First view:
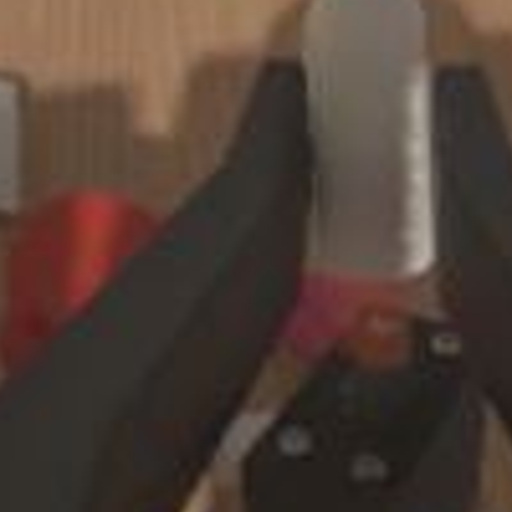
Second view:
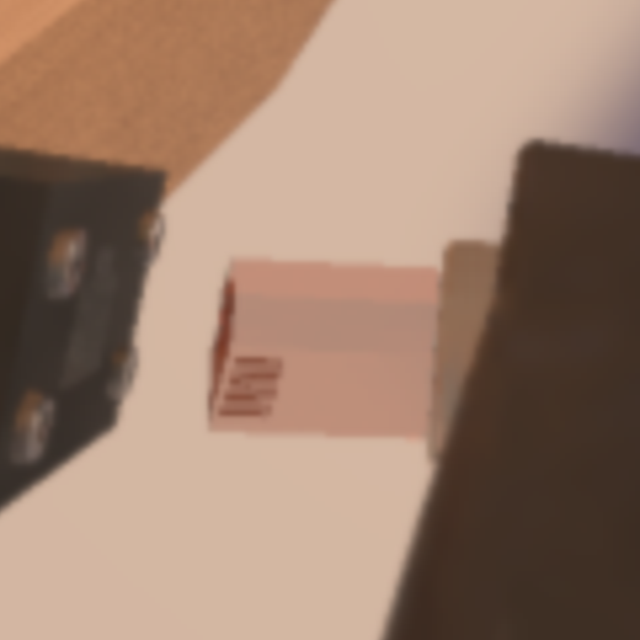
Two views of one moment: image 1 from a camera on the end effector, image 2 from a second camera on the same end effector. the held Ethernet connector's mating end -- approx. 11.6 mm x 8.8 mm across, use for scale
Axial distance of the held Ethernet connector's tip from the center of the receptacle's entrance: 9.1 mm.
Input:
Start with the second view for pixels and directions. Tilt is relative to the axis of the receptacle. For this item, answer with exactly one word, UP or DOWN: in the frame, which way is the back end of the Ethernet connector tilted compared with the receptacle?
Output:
UP

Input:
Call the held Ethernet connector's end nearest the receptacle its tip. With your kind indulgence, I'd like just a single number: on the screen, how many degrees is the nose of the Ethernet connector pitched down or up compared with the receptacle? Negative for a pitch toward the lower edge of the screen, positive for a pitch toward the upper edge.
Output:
-5°

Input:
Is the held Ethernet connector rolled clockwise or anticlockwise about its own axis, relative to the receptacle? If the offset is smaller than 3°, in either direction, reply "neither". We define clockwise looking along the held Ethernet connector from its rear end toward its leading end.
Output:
anticlockwise
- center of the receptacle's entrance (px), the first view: [383, 392]
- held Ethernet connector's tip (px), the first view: [383, 341]
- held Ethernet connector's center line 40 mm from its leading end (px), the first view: [366, 65]
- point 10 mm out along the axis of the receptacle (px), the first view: [384, 337]
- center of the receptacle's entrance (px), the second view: [91, 329]
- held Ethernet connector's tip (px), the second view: [222, 344]
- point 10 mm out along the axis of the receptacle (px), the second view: [234, 348]
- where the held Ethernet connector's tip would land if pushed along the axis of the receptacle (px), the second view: [92, 326]
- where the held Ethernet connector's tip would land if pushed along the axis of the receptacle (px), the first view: [382, 391]
